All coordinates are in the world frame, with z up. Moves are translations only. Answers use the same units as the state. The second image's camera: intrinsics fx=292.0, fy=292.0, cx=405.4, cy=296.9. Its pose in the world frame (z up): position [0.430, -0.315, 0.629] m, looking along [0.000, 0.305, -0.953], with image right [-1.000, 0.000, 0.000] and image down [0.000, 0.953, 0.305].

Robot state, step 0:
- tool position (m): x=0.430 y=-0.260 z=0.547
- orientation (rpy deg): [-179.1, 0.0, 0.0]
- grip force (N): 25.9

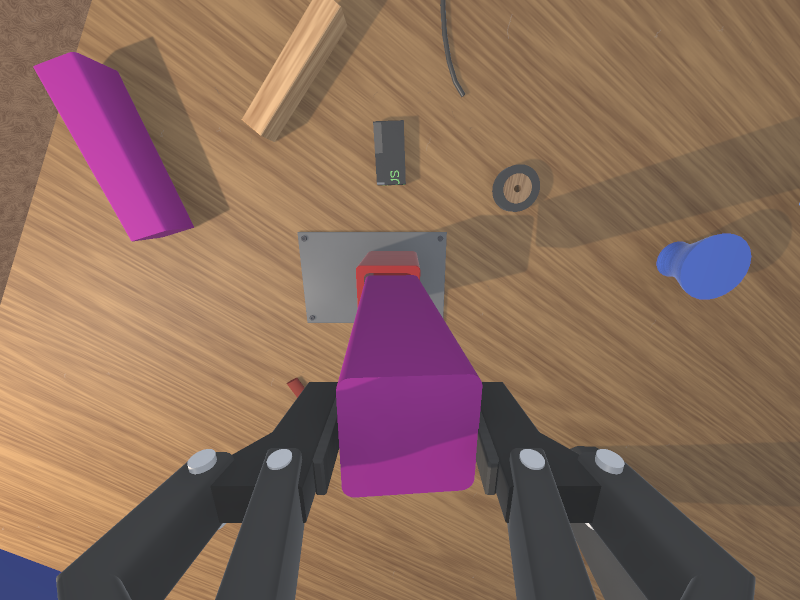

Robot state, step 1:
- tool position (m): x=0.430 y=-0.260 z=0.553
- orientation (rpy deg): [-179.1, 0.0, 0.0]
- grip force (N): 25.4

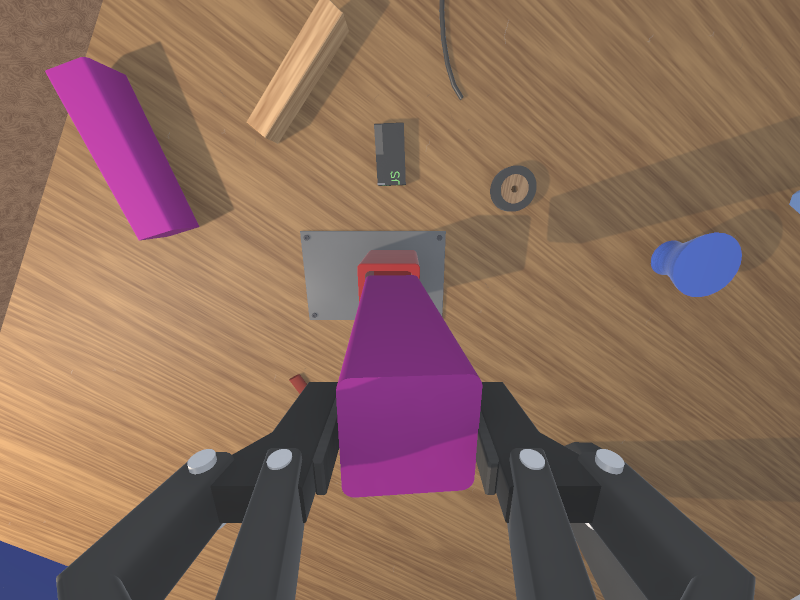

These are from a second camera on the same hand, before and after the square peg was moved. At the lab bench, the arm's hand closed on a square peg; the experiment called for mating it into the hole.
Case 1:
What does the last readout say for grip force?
25.4 N
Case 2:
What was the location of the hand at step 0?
x=0.430 y=-0.260 z=0.547
